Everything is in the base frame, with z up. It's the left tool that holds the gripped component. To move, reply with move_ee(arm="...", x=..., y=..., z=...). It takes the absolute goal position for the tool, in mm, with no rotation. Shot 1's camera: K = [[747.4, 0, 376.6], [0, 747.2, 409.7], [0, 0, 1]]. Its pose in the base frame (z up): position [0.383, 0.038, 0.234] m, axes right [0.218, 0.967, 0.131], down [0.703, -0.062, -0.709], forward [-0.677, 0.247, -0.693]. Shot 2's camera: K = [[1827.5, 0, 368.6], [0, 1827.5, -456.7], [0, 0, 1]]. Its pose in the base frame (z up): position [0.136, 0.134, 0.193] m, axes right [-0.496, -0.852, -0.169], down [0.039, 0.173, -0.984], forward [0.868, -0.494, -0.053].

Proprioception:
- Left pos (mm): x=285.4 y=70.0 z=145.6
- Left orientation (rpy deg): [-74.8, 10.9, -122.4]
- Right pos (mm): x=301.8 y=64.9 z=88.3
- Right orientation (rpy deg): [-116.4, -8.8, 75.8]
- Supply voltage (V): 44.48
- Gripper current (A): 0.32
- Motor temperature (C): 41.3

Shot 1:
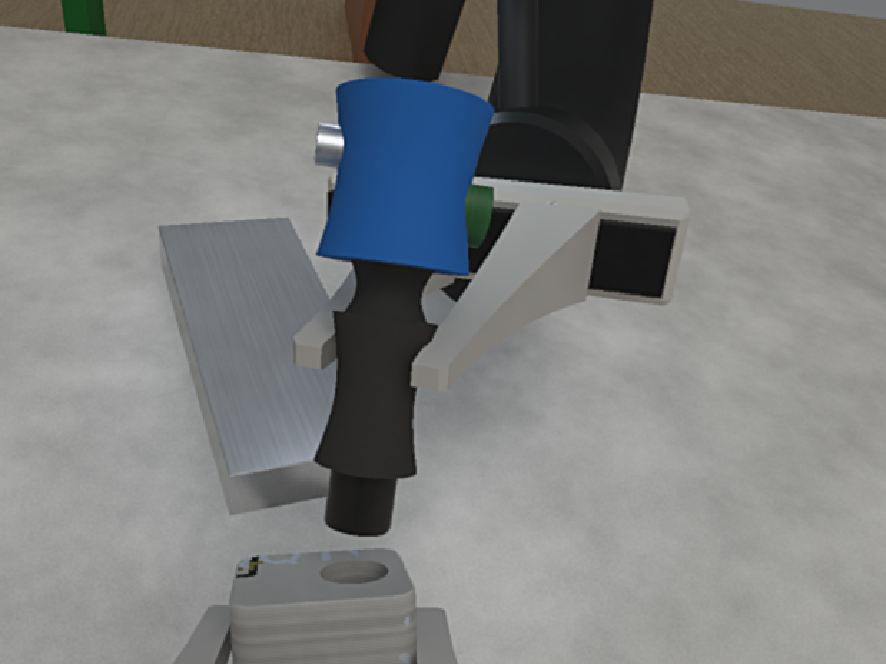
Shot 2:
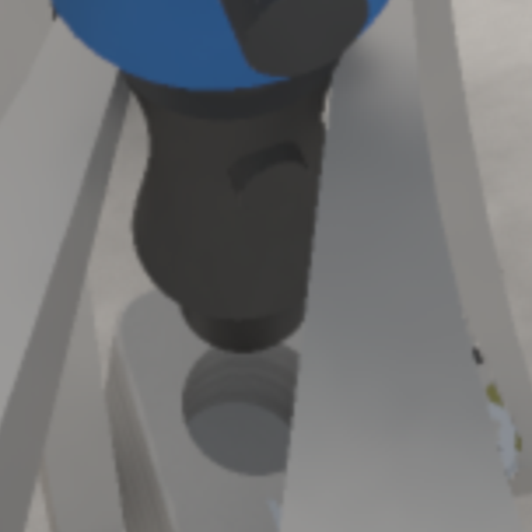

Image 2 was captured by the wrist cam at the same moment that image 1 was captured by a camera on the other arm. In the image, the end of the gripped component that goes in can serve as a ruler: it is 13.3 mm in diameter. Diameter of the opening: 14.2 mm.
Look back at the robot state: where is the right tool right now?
x=301.8 y=64.9 z=88.3

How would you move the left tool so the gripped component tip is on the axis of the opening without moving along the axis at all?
move_ee(arm="left", x=281.1, y=70.3, z=142.3)

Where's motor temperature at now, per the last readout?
41.3 C
